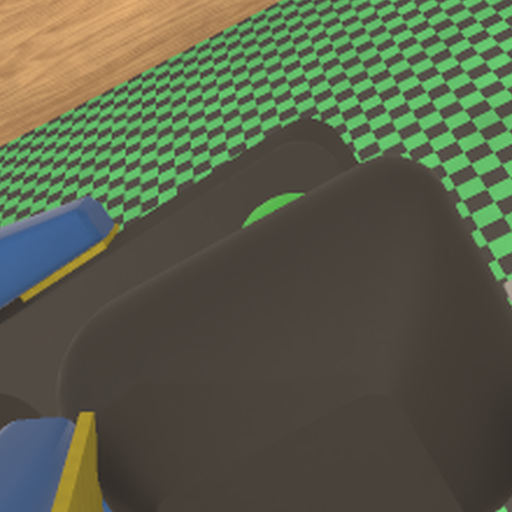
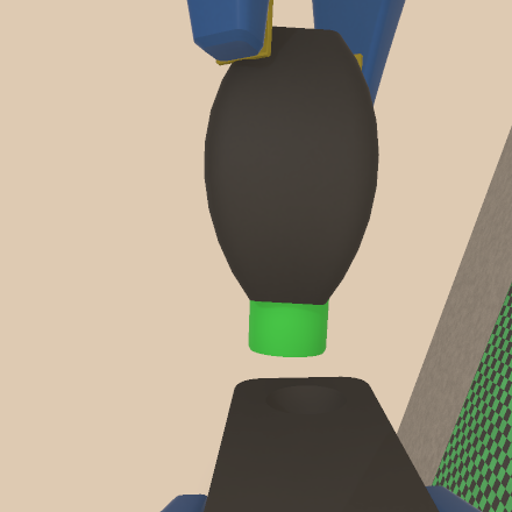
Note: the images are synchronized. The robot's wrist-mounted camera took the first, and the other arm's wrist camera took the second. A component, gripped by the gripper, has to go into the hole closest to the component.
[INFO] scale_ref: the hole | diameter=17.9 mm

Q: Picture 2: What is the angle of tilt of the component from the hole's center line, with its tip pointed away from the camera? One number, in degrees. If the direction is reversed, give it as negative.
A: -4.4
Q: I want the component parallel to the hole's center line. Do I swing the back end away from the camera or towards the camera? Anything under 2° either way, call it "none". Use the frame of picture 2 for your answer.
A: Towards
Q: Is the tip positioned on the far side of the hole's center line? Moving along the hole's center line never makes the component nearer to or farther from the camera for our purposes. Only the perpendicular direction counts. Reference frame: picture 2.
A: Yes
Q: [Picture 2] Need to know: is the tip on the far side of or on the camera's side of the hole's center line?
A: Far side
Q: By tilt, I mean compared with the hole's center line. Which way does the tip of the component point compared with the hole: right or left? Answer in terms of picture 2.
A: Left
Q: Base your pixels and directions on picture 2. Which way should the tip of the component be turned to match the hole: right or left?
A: Right
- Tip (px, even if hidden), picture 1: [298, 250]
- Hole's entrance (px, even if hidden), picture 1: [288, 267]
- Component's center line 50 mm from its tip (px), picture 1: [307, 442]
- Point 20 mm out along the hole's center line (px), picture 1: [274, 322]
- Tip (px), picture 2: [287, 349]
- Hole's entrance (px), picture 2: [306, 398]
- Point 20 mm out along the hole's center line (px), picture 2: [306, 309]
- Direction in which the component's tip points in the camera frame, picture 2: [-0.06, 0.98, 0.18]
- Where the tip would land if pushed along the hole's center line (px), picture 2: [287, 390]
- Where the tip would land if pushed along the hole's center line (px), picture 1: [304, 227]
